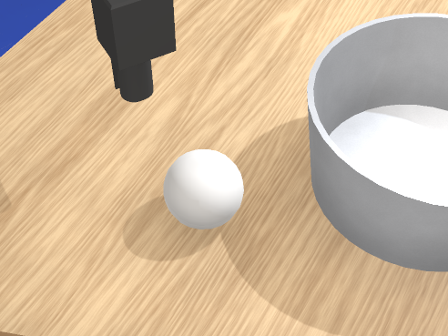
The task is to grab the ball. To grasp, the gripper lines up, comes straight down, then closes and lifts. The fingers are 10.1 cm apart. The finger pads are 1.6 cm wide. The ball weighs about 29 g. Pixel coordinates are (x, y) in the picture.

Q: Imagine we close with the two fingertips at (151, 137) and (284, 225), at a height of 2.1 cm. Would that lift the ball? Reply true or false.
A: true
